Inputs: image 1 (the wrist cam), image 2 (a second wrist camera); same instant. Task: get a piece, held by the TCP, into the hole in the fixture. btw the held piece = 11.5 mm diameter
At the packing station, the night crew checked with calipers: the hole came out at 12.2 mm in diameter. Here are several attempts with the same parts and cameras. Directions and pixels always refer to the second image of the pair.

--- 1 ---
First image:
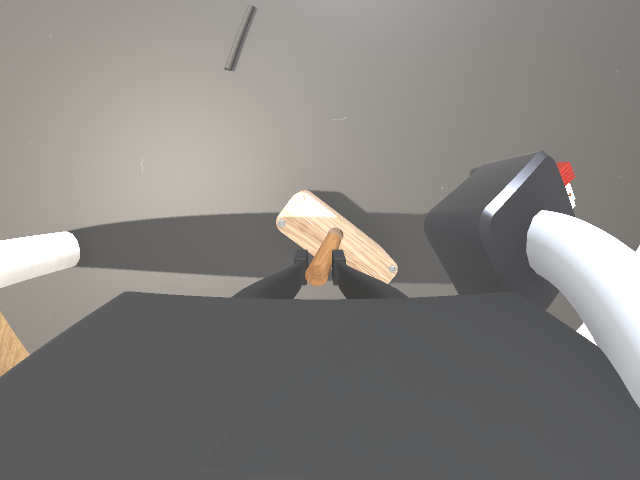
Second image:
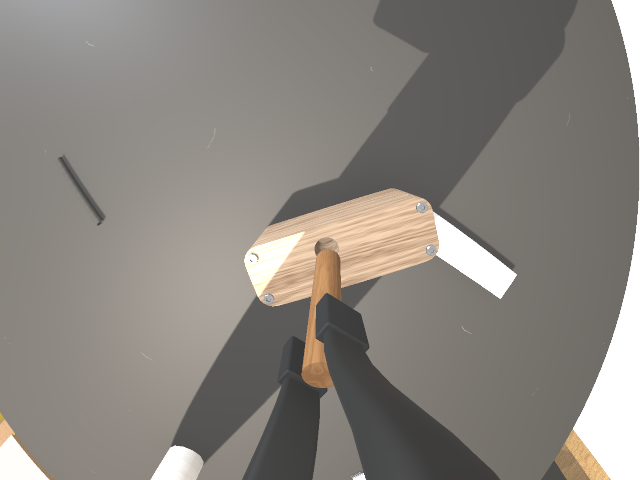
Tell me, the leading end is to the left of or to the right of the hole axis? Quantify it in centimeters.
right, 0.03 cm
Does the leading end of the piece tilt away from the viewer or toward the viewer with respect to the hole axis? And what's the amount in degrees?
toward, 9°
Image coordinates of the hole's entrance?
[326, 249]
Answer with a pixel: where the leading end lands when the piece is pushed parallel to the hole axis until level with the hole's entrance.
[327, 254]
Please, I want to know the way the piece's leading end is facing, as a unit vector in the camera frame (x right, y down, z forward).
[0.05, -0.40, 0.91]

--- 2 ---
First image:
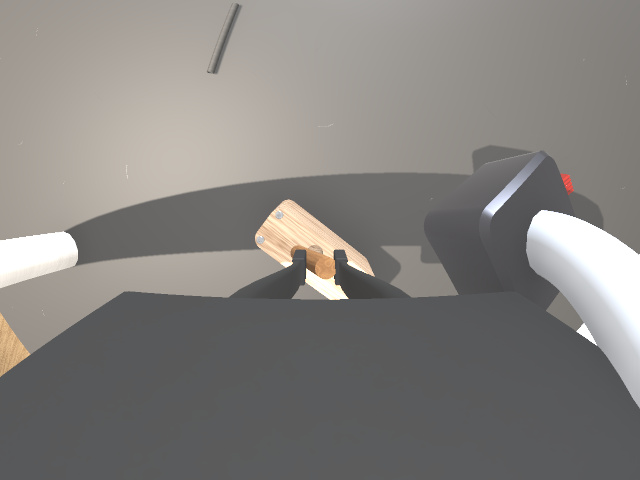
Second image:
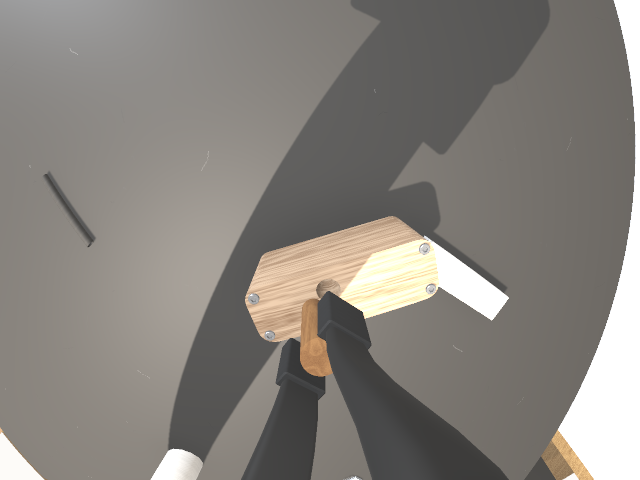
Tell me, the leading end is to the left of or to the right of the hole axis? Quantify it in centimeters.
left, 0.84 cm
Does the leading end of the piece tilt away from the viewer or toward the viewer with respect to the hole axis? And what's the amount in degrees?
away, 19°
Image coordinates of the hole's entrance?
[328, 290]
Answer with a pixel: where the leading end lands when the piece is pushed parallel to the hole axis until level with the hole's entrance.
[313, 306]
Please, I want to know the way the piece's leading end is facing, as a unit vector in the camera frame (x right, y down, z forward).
[-0.05, 0.04, 1.00]

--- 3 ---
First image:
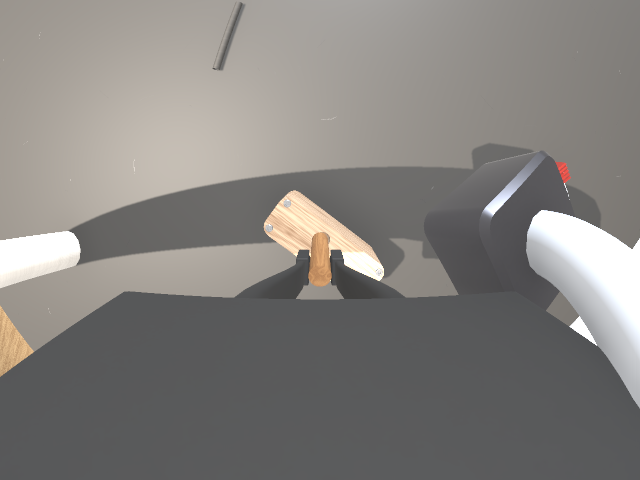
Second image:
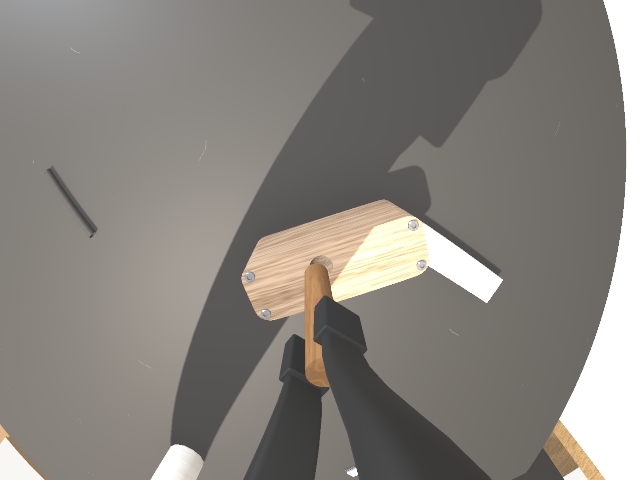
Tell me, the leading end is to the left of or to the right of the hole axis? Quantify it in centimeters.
left, 0.29 cm
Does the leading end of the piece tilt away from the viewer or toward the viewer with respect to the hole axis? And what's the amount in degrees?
0°
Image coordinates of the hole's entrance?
[321, 266]
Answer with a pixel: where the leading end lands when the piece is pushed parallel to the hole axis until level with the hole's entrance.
[315, 266]
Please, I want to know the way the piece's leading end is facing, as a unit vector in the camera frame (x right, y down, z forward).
[-0.05, -0.28, 0.96]
